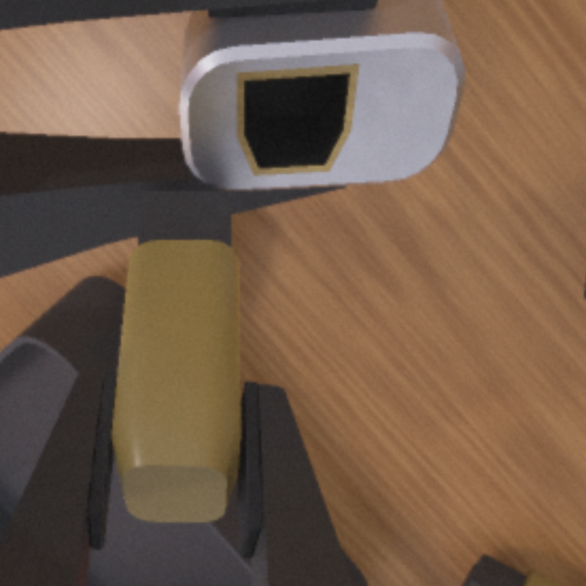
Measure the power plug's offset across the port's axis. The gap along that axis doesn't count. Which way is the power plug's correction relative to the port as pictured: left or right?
Right

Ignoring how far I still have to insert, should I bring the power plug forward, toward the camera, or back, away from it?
I should bring it forward.

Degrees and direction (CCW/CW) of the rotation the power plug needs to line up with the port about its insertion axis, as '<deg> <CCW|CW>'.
3 CCW

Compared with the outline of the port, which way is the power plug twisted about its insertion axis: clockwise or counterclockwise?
It's twisted clockwise.

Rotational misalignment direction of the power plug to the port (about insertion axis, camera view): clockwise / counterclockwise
clockwise

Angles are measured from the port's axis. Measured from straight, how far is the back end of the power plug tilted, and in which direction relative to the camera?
3°, away from the camera
